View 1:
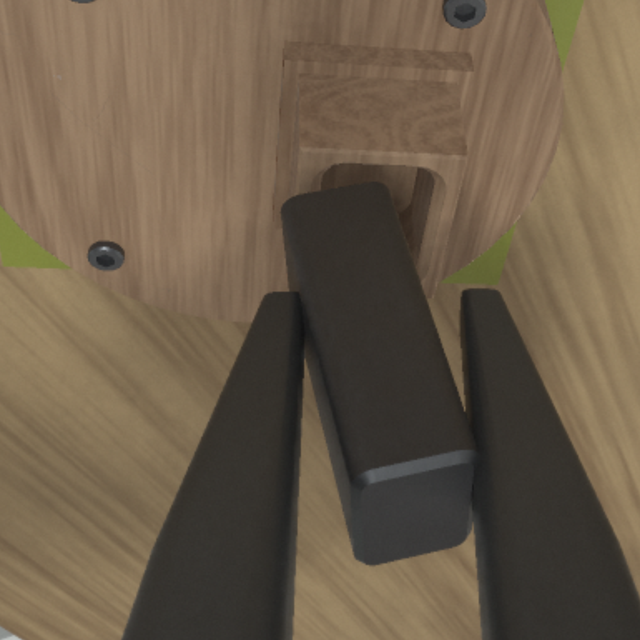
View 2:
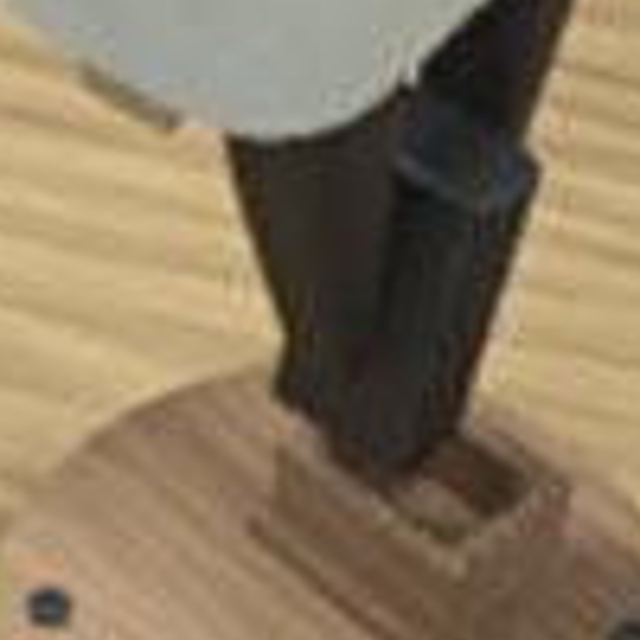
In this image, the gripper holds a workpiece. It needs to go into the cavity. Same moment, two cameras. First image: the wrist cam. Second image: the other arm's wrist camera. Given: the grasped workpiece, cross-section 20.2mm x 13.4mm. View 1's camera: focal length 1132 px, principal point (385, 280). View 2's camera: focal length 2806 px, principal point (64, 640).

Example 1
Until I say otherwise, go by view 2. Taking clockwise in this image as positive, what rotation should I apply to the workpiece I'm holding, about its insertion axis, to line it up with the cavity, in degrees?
+7°
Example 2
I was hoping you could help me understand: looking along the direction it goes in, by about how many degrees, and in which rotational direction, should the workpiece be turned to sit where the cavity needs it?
7° clockwise
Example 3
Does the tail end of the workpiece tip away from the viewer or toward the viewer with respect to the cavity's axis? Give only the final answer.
Away
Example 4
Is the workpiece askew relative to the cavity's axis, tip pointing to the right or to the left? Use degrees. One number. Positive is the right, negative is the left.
-6
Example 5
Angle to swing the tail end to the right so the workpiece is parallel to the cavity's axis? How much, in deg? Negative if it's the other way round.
-6
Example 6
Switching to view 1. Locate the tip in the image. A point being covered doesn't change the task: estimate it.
(336, 239)
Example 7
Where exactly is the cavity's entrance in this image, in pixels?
(372, 230)
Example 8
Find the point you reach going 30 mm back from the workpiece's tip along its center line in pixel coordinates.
(394, 439)
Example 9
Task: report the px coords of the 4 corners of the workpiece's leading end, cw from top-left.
(285, 196), (380, 179), (381, 277), (295, 293)
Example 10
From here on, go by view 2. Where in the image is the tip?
(363, 415)
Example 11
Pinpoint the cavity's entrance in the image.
(425, 458)
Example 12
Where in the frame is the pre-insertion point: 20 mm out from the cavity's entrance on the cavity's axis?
(444, 344)
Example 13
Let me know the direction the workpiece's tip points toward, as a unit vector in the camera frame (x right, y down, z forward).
[-0.13, 0.68, 0.72]
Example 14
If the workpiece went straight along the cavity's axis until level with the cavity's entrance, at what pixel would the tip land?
(357, 455)
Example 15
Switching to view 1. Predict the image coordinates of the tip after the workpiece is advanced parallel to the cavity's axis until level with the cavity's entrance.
(334, 198)
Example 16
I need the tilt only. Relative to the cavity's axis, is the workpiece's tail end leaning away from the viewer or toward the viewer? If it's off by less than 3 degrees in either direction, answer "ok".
ok
